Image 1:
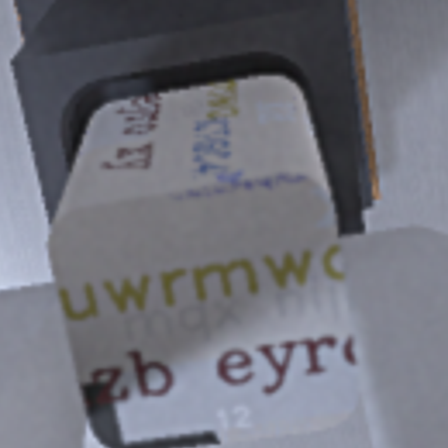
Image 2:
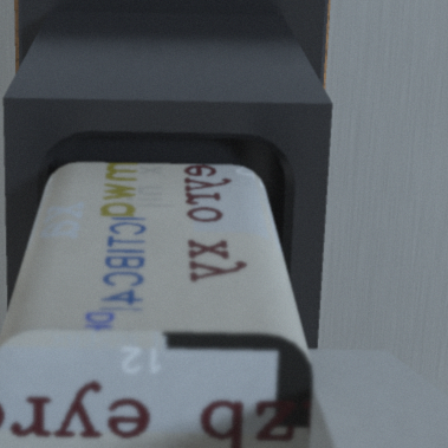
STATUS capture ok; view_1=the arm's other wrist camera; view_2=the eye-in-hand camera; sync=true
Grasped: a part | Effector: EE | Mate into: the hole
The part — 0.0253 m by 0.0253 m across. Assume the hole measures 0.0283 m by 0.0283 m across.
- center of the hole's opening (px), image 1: (198, 187)
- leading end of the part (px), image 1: (208, 192)
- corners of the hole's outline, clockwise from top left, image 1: (59, 94), (299, 52), (331, 275), (107, 309)
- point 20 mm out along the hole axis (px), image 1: (196, 250)
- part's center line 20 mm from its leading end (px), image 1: (207, 257)
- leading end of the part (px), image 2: (154, 266)
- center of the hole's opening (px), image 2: (164, 252)
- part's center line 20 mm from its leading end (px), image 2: (152, 364)
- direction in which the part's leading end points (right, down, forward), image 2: [0.00, -0.23, 0.97]
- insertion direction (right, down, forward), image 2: [0.00, -0.23, 0.97]
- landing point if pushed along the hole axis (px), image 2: (154, 253)
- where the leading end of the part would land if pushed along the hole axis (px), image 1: (208, 183)
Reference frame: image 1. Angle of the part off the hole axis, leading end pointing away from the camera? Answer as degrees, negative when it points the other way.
0
